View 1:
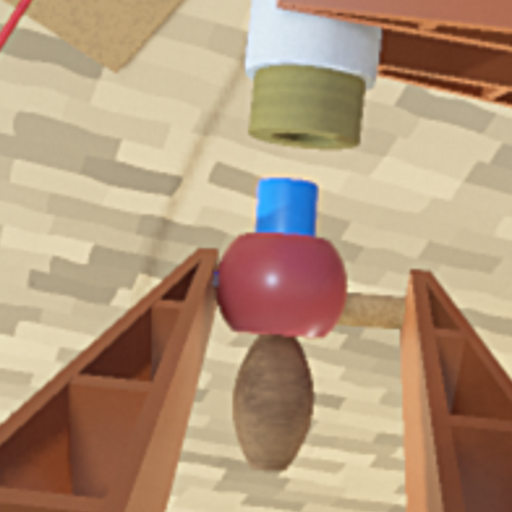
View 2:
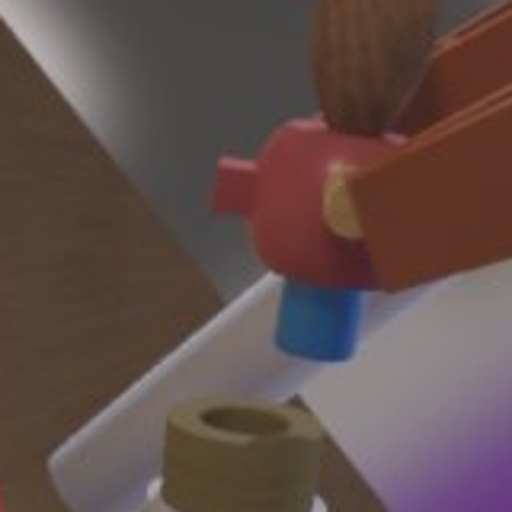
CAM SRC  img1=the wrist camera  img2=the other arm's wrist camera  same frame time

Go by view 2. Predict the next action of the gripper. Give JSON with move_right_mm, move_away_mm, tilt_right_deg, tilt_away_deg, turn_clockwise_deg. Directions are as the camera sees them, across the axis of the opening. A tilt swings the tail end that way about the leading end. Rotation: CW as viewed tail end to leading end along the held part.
{"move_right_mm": -6.5, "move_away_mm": -3.0, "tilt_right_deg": -3, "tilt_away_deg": 1, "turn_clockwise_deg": 0}
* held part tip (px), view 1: [288, 183]
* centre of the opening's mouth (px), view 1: [303, 139]
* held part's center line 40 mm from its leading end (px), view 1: [270, 447]
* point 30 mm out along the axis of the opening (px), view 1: [283, 328]
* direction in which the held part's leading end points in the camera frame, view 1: [0.07, -1.00, 0.00]
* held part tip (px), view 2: [313, 350]
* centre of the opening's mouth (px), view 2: [245, 419]
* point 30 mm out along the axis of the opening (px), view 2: [278, 136]
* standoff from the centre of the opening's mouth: 7.9 mm
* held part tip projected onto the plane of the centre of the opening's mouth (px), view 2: [304, 418]
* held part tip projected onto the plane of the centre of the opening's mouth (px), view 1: [294, 130]

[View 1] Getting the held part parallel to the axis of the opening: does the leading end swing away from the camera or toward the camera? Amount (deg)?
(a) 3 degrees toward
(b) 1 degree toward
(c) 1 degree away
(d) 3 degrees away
a

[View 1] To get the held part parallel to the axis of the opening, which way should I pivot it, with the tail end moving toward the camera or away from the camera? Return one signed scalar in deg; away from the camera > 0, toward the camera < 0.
3
